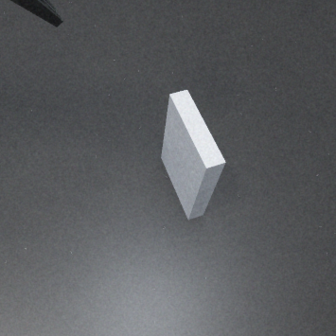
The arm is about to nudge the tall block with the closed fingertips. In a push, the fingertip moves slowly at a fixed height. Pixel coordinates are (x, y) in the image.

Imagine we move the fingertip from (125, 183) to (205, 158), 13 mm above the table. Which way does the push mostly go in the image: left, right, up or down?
right

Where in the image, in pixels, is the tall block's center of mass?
(187, 159)

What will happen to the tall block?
It slides, and turns clockwise by about 40° (seen from above).
